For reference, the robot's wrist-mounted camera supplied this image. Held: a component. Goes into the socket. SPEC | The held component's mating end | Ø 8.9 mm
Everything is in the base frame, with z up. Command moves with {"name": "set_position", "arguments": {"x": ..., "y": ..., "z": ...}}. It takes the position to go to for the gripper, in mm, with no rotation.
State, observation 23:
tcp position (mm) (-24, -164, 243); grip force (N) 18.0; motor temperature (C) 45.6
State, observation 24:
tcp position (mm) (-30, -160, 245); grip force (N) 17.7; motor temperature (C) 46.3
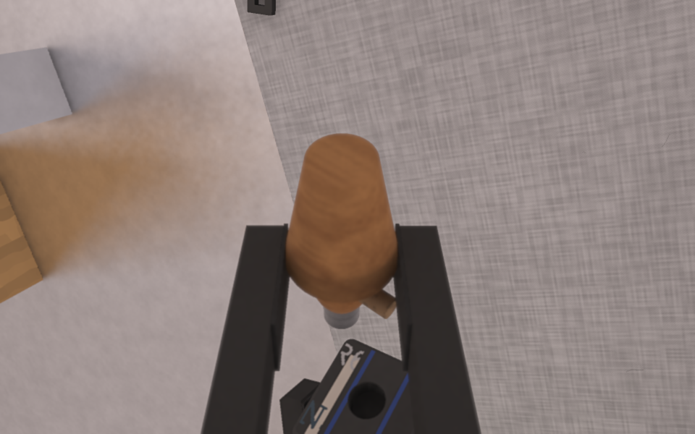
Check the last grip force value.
17.7 N
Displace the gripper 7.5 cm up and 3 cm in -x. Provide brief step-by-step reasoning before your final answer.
Now at (-30, -160, 245)
Move by (-30, 0, 75)
x: -30 - 30 = -60
y: -160 + 0 = -160
z: 245 + 75 = 320
=> {"name": "set_position", "arguments": {"x": -60, "y": -160, "z": 320}}
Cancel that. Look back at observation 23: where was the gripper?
(-24, -164, 243)
